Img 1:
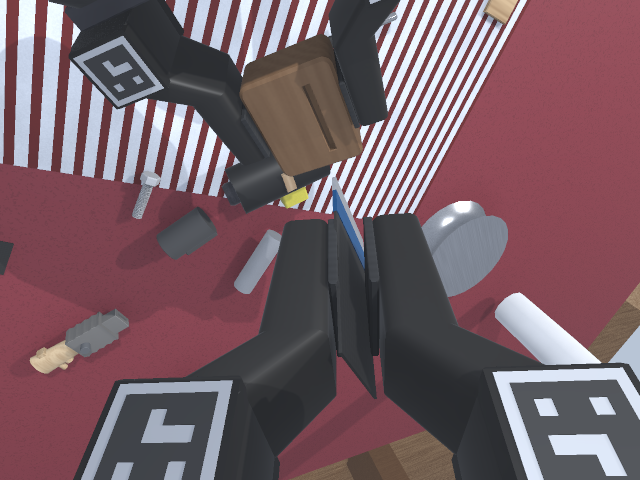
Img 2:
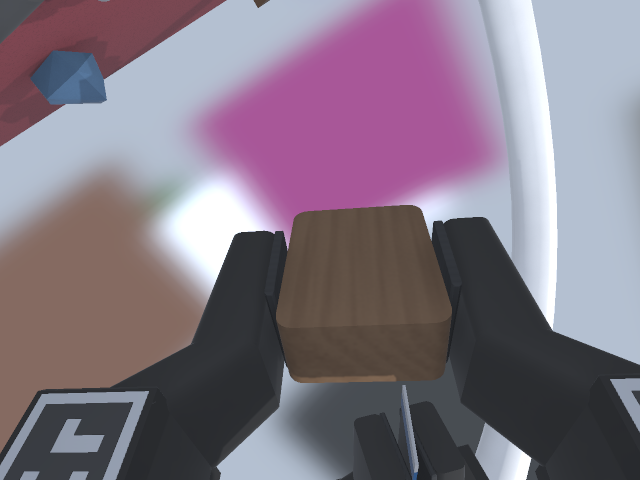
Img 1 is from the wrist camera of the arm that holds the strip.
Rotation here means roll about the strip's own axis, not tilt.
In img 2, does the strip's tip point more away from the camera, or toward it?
Toward
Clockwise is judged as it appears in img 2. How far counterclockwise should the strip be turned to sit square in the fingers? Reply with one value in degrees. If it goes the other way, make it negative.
13.8
